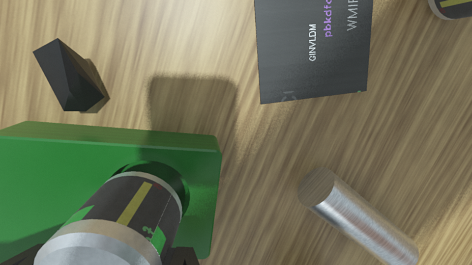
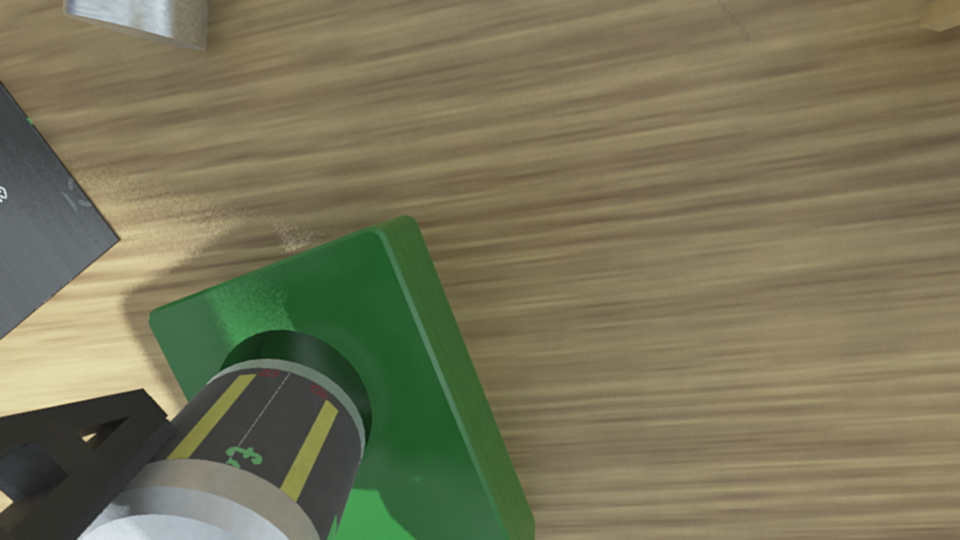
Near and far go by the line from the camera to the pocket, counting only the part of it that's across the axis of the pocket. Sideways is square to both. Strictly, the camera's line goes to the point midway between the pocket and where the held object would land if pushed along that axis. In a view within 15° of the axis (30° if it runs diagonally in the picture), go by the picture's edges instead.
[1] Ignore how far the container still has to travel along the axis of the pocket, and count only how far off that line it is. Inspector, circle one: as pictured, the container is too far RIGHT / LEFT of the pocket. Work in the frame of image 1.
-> Left

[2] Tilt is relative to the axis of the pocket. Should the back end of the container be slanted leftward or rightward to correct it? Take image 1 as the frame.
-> It should be slanted rightward.

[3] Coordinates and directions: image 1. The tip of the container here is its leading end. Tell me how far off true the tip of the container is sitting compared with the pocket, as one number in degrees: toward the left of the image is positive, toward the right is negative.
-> -8.3°

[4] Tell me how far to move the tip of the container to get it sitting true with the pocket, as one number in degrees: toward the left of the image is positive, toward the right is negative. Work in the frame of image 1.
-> 8.3°

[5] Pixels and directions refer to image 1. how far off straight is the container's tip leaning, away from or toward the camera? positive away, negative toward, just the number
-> -7.0°

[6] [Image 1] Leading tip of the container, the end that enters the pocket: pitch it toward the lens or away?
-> Away

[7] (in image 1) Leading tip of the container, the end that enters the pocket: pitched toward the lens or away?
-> Toward the lens
